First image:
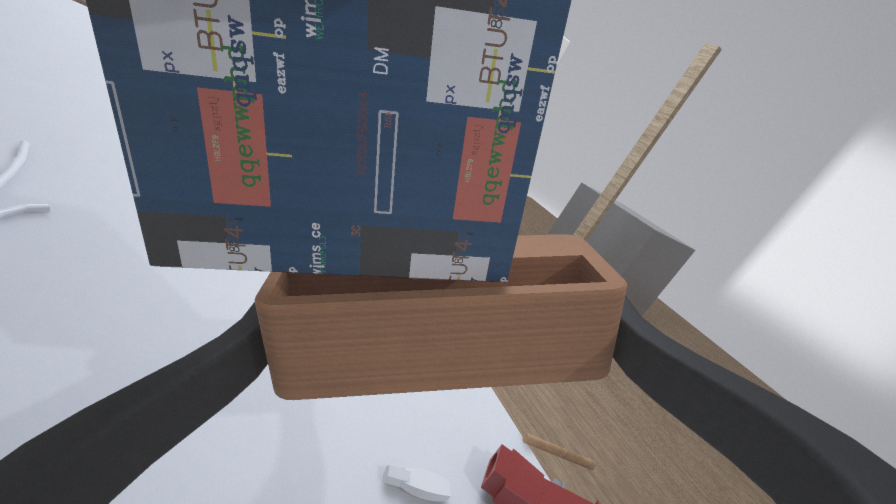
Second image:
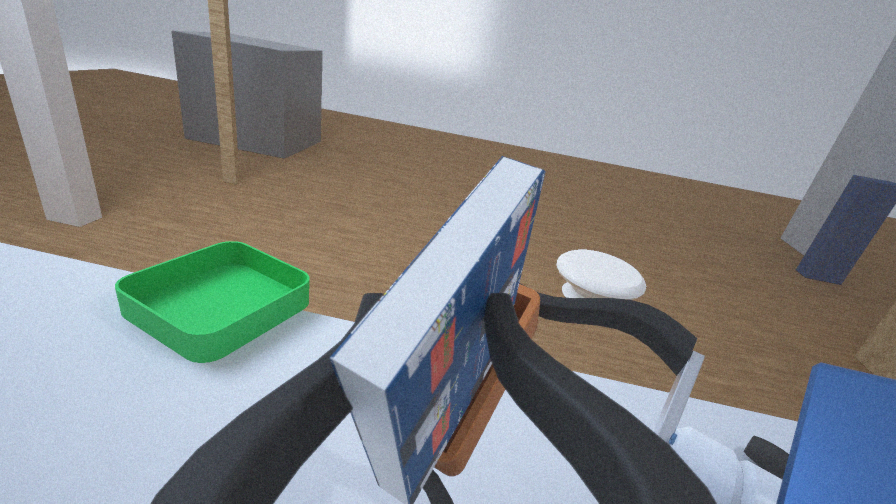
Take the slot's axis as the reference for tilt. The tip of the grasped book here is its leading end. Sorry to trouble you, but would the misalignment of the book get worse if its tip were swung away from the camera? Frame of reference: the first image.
Yes
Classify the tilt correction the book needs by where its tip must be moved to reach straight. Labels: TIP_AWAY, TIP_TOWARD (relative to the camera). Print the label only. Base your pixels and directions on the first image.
TIP_TOWARD
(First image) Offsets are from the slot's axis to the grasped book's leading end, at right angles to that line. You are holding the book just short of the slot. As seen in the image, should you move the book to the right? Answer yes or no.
Yes
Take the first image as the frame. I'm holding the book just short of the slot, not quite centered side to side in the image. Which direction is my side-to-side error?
Leftward.
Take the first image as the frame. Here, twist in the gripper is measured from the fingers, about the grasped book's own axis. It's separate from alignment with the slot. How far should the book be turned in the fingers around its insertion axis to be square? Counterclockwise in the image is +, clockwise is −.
31°
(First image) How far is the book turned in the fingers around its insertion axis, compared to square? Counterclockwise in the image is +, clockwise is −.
-31°
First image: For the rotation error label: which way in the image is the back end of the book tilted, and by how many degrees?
Right, 6°
